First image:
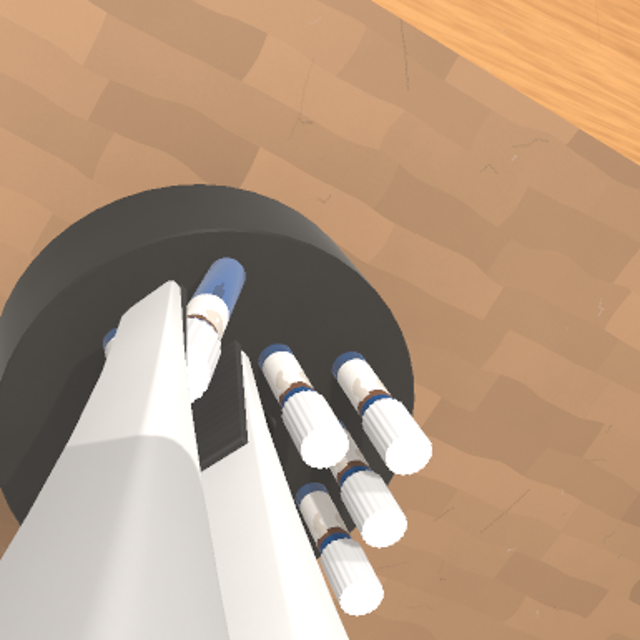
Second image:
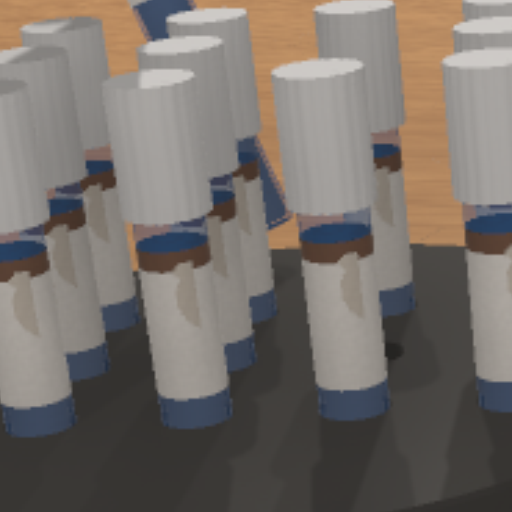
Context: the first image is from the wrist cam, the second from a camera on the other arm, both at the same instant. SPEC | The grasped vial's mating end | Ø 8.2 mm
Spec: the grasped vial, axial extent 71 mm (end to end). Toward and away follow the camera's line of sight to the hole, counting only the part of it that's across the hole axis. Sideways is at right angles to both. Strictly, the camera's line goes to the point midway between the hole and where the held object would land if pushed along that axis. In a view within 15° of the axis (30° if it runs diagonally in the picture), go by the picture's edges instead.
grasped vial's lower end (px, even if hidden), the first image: [227, 275]
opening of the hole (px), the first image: [258, 428]
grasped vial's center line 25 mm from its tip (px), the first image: [213, 302]
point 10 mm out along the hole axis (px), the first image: [268, 449]
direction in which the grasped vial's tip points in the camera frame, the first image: [0.15, -0.27, 0.95]
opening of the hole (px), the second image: [370, 353]
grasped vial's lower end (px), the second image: [268, 228]
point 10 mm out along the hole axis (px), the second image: [362, 276]
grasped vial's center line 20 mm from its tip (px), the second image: [206, 97]
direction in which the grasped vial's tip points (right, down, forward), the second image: [0.40, 0.87, 0.28]
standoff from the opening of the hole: 5.5 mm
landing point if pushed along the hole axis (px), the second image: [273, 265]
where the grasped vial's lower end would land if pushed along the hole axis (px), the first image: [222, 265]
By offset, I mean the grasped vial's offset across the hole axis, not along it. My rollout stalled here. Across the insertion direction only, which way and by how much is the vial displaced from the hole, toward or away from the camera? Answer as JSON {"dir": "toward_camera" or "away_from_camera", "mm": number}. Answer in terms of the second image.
{"dir": "away_from_camera", "mm": 43.0}
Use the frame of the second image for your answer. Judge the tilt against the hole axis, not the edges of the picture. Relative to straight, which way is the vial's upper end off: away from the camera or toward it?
Its upper end is off away from the camera.
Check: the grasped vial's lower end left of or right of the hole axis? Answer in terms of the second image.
left
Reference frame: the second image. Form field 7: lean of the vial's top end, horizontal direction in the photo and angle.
Left, 19°
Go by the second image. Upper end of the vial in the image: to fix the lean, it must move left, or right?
right
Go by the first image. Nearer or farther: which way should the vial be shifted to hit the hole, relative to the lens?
Farther
